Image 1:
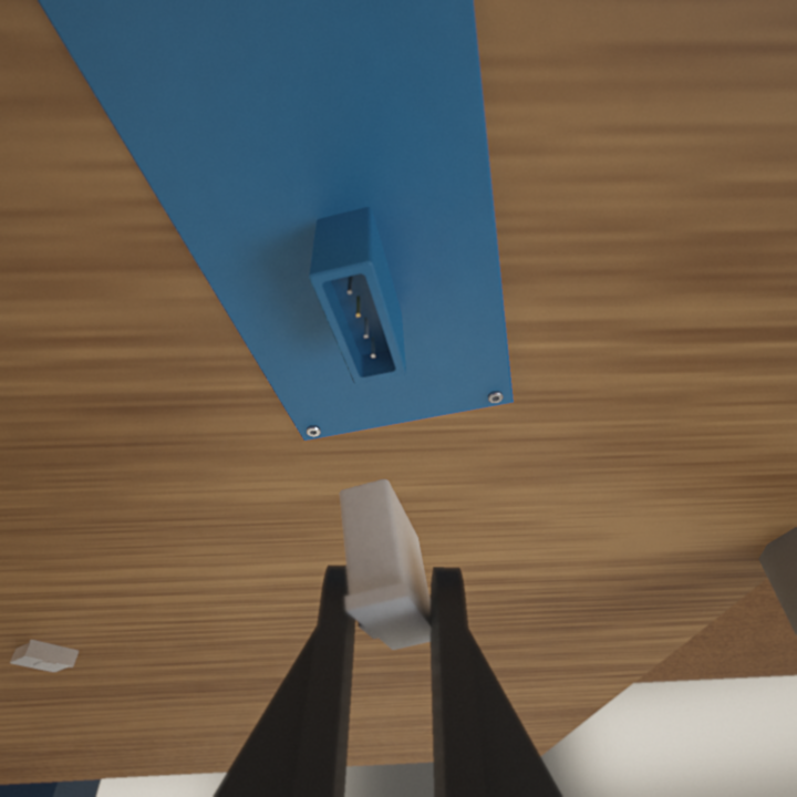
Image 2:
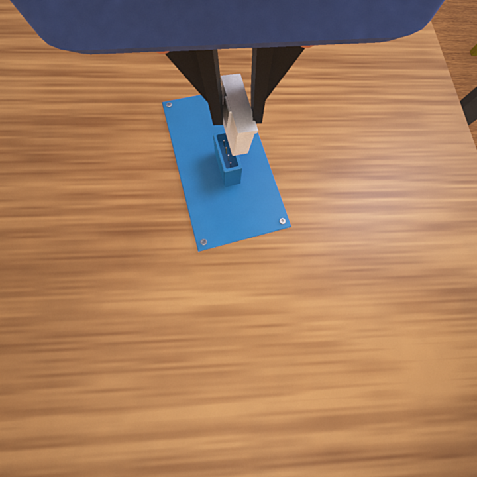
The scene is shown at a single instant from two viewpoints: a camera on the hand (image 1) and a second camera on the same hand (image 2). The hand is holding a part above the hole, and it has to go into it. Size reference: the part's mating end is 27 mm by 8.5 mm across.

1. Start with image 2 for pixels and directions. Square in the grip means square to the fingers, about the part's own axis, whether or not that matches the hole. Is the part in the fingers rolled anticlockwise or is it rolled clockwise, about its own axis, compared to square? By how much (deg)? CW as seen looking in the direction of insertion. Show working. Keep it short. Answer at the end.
Across its leading end, its midline runs from (225, 132) to (241, 130)
Square in the fingers, that would run from (225, 130) to (241, 131)
So it's rolled about 14° anticlockwise
Final answer: 14° anticlockwise
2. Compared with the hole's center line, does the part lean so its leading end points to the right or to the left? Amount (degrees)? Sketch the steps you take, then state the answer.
Leading end at (233, 131)
10 mm back along its center line: (236, 117)
If it were straight, that would be at (233, 116)
The difference has a component of 2.5 px to the right
At about 2.11 px/mm, that's 2.5 / 2.11 = 1.2 mm
Its tail end leans asin(1.2 / 10) = 7° that way, so its leading end points to the left
Final answer: 7° left
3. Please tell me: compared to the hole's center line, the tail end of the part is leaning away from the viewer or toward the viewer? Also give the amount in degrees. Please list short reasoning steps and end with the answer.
If it were straight, the part would be seen about 39° from end-on
It's seen about 36° from end-on
Its tail end leans 39 - 36 = 3° toward the viewer, so its leading end points away from the viewer
Final answer: 3° toward
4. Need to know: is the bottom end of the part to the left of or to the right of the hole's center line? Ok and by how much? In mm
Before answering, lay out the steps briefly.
Leading end at (233, 131), hole at (227, 150)
Gap along the axis ≈ 36.3 mm
Pushed straight in, it lands at (232, 169)
Its miss has a component of 5.4 px to the right
Scale that way ≈ 1.48 px/mm
Offset = 5.4 / 1.48 = 3.6 mm
Final answer: 3.6 mm right
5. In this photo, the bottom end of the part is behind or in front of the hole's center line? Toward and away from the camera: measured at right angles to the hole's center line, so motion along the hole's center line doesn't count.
in front
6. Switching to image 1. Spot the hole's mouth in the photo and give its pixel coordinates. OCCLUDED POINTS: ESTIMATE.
(362, 330)
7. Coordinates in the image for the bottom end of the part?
(382, 516)
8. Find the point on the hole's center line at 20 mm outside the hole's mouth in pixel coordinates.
(361, 399)
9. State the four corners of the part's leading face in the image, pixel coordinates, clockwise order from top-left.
(337, 490), (387, 477), (418, 537), (378, 547)
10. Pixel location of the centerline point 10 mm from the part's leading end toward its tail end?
(390, 568)
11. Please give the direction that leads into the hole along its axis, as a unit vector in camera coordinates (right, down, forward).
[-0.04, -0.73, 0.68]
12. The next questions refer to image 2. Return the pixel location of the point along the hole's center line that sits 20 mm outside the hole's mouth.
(226, 129)
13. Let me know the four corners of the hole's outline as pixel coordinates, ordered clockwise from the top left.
(215, 135), (228, 132), (238, 165), (226, 168)
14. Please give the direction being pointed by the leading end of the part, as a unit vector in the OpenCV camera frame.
[-0.16, 0.19, 0.97]
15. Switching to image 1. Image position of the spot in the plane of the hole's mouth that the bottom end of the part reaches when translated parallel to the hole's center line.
(379, 378)
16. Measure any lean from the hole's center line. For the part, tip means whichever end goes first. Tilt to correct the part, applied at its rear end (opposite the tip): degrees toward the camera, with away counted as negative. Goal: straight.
4°
